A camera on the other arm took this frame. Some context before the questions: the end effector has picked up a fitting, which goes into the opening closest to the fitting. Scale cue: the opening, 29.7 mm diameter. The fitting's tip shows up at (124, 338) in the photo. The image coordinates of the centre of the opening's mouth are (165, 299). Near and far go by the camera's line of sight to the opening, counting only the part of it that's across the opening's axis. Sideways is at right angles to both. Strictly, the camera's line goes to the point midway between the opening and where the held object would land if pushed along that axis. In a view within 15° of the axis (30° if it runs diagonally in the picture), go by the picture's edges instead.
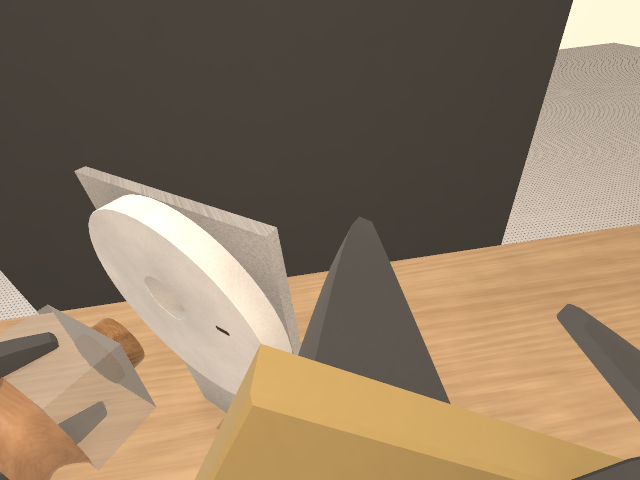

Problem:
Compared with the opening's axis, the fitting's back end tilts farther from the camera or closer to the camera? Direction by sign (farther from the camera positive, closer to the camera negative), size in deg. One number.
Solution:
-6
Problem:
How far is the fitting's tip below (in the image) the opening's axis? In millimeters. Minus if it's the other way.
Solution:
2
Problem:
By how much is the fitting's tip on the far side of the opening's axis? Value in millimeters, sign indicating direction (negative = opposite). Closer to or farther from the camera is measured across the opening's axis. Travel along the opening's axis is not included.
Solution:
-3
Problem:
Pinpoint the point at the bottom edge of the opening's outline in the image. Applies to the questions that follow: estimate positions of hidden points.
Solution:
(184, 319)
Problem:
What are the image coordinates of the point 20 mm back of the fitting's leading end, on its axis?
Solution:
(82, 373)
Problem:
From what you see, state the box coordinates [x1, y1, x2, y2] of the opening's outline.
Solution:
[144, 276, 186, 320]
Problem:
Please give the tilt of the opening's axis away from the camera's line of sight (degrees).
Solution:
74
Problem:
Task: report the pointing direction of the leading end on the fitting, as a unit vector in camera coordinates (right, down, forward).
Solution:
[0.46, -0.51, 0.73]
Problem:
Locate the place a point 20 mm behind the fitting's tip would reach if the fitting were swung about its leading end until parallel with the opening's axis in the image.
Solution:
(82, 373)
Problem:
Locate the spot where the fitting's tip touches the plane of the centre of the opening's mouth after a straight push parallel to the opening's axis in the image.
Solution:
(169, 301)
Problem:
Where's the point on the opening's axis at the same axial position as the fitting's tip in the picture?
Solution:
(120, 335)
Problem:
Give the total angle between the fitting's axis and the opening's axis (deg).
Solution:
6
